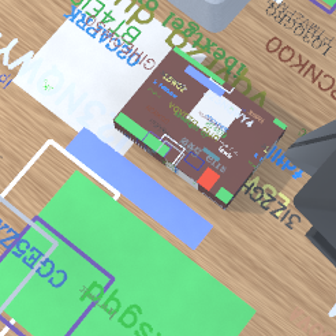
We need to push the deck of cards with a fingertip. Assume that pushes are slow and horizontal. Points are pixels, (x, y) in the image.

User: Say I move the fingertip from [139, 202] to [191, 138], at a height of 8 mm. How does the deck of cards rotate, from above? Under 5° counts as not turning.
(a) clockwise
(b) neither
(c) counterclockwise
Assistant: b

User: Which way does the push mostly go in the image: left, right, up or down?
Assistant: up
